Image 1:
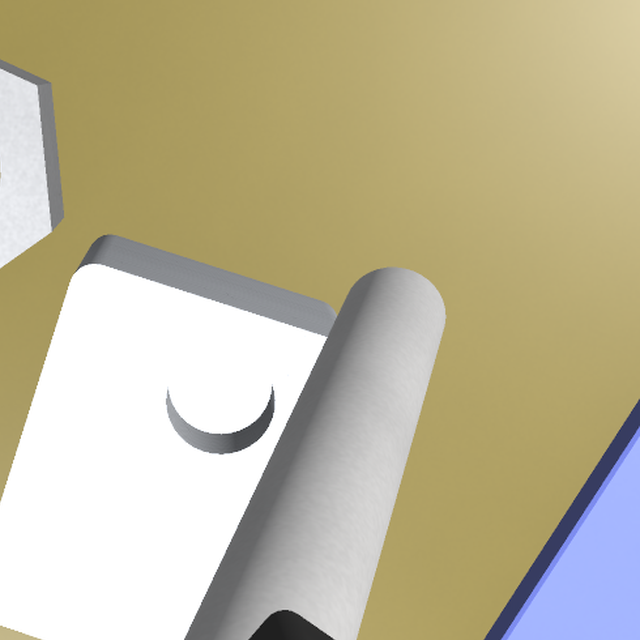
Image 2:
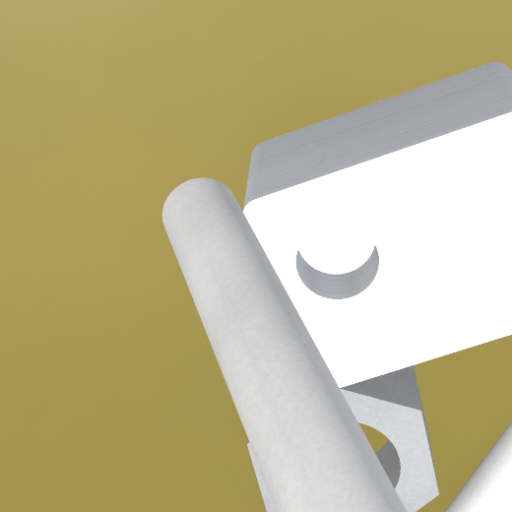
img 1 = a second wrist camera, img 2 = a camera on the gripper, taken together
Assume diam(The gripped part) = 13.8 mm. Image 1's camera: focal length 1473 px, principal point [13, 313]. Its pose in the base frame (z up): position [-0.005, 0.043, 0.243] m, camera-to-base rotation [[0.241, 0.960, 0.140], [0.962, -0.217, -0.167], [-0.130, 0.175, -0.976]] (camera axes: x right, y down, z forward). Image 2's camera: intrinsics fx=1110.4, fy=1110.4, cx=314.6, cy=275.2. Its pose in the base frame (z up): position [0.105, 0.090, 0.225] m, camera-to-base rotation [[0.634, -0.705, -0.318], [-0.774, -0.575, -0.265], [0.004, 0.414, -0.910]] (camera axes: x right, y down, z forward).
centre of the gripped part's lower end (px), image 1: [394, 314]
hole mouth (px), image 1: [220, 401]
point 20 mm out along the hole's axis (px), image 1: [221, 437]
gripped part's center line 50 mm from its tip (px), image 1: [336, 468]
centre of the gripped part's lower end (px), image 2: [200, 212]
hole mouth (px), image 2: [337, 261]
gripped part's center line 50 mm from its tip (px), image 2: [268, 359]
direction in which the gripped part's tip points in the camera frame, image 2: [-0.28, -0.47, 0.84]
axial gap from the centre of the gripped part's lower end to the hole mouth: 2.2 mm
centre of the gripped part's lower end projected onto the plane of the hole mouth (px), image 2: [201, 208]
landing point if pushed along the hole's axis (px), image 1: [392, 311]

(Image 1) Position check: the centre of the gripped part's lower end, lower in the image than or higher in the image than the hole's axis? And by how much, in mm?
higher, 13.7 mm

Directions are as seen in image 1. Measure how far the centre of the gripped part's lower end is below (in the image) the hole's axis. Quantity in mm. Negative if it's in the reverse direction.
-13.7

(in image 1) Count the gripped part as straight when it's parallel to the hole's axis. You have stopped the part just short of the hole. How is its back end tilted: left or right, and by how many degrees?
Left, 13°

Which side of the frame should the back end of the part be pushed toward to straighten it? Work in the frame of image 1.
Right

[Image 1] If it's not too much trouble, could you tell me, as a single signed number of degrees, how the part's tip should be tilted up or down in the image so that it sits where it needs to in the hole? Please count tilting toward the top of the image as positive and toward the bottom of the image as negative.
-10°

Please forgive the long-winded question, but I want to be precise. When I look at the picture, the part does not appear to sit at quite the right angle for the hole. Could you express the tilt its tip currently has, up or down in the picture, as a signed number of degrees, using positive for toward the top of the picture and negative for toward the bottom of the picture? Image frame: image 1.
+10°

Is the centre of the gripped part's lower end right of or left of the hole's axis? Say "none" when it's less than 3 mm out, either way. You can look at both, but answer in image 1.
right
